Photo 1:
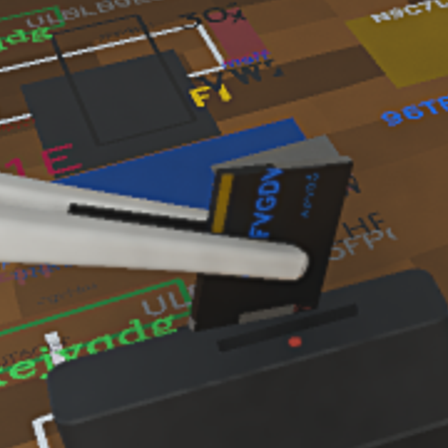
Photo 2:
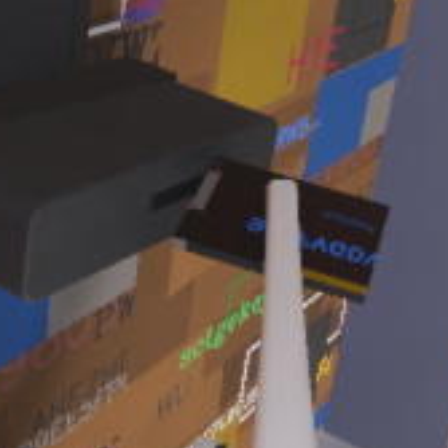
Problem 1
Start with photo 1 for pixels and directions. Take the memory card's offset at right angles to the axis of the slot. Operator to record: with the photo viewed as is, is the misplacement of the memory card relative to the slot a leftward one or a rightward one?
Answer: Leftward
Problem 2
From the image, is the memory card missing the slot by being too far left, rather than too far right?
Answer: Yes
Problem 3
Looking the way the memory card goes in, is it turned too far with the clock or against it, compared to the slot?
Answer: Against it
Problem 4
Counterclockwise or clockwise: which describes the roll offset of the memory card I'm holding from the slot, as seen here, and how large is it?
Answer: Counterclockwise, 15°.
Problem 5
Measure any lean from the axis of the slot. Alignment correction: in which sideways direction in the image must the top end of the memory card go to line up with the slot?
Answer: Left
